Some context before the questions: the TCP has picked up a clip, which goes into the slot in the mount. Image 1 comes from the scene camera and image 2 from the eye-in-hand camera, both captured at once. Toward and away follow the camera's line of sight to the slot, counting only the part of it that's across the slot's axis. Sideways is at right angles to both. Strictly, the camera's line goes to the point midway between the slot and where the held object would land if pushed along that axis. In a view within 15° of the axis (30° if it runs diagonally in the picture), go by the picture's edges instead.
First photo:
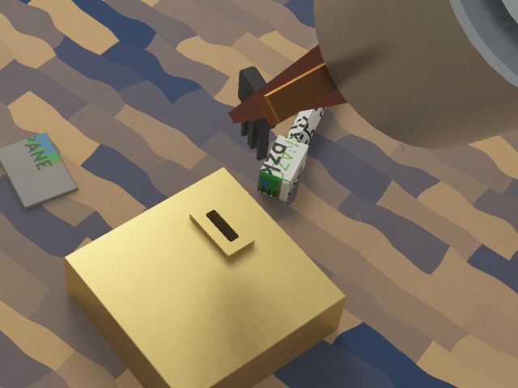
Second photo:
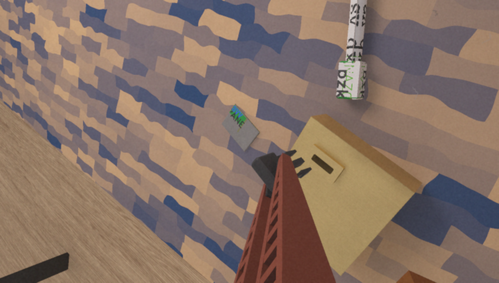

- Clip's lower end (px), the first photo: (253, 145)
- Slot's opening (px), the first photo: (222, 225)
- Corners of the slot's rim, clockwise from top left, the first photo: (204, 214), (214, 208), (239, 236), (230, 242)
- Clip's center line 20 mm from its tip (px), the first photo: (256, 113)
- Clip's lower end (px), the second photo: (301, 161)
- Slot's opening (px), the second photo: (322, 164)
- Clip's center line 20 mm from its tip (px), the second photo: (282, 169)
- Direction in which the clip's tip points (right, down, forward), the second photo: [0.61, -0.17, 0.77]
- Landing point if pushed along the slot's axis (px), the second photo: (331, 149)
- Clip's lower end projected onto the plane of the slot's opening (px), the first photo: (245, 211)
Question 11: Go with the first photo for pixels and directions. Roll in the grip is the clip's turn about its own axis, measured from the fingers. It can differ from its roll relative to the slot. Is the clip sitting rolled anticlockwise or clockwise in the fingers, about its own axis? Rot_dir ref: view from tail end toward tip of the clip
Clockwise
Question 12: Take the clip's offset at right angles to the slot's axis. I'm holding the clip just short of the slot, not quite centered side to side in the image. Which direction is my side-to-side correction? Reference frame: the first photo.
Leftward.
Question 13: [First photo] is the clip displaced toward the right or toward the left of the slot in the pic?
toward the right
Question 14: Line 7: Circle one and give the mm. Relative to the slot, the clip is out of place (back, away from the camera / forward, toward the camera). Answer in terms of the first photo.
Back, away from the camera, 8.8 mm
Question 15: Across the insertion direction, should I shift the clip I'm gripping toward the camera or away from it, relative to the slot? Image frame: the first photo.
I should shift it toward the camera.
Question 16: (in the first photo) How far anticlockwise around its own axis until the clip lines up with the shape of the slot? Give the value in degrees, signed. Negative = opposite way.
11
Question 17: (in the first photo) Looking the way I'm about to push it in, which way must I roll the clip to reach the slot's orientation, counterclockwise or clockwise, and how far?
Counterclockwise, 11°.
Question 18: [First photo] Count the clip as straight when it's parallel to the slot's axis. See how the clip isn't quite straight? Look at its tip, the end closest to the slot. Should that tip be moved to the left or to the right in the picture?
Left
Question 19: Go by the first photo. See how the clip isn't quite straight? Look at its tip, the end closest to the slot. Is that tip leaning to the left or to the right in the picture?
Right
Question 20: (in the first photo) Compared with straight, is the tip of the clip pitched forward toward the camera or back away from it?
The tip is pitched back away from the camera.
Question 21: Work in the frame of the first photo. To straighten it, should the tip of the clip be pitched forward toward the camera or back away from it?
The tip should be pitched forward toward the camera.
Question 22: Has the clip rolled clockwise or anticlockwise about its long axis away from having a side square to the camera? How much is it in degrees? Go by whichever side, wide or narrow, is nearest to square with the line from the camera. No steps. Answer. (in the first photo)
31° anticlockwise
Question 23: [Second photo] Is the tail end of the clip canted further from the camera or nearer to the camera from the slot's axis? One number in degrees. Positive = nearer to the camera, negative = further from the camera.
-2
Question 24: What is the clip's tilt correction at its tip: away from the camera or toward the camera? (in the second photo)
The tip needs 2° away from the camera.
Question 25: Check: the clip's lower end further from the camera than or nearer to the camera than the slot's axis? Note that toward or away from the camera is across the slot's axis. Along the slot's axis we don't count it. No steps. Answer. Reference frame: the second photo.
Nearer
